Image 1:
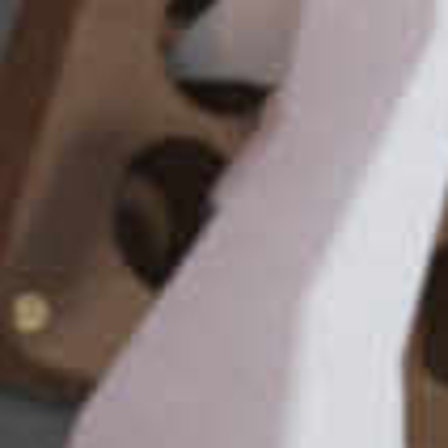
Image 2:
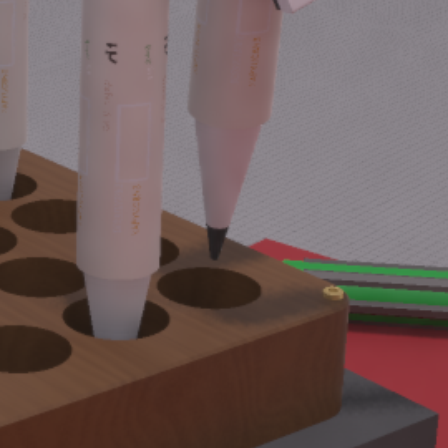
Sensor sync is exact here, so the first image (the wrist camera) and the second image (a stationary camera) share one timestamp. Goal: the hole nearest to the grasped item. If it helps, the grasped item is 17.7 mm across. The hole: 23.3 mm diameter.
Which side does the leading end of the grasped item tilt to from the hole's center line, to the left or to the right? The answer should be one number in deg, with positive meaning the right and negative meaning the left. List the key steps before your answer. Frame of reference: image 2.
Leading end at x=214, y=258
50 mm back along its center line: x=234, y=57
If it were straight, that would be at x=225, y=42
The difference has a component of 10.1 px to the right
At about 4.81 px/mm, that's 10.1 / 4.81 = 2.1 mm
Its back end leans asin(2.1 / 50) = 2° that way, so its leading end points to the left
So: -2
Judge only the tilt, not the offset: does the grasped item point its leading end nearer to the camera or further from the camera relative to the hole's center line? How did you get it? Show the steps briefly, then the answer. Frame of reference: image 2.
If it were straight, the grasped item would be seen about 67° from end-on
It's seen about 58° from end-on
Its back end leans 67 - 58 = 9° nearer to the camera, so its leading end points further from the camera
So: further
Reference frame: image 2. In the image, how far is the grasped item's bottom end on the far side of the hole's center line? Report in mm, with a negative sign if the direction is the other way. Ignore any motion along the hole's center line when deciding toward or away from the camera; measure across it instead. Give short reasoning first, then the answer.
Image 2: leading end at x=214, y=258, hole at x=208, y=287
Image 1: leading end at x=204, y=216, hole at x=182, y=215
Let g be the gap along the axis, d the offset away from image 2's camera, and s the offset to the right in image 2
s ≈ 0.8 mm
In image 2 it looks 6.7 mm out along the axis: 0.92 g + 0.4 d = 6.7
In image 1 it looks 0.8 mm across the axis (down is positive): 0.95 d + 0.31 s = 0.8
Solving: g = 7.0 mm, d = 0.6 mm
So: 0.6
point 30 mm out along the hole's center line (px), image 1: x=296, y=188
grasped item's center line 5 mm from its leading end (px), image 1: x=218, y=207
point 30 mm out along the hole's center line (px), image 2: x=215, y=162
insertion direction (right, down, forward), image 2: [0.02, 0.93, 0.36]
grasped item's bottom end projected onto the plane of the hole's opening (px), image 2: x=212, y=286
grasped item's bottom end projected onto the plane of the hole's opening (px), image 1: x=180, y=221
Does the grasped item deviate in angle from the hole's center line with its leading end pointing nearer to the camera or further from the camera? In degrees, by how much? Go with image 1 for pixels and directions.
5° further
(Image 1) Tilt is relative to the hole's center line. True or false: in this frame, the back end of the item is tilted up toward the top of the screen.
True
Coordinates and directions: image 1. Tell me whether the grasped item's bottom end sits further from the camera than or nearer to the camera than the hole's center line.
nearer
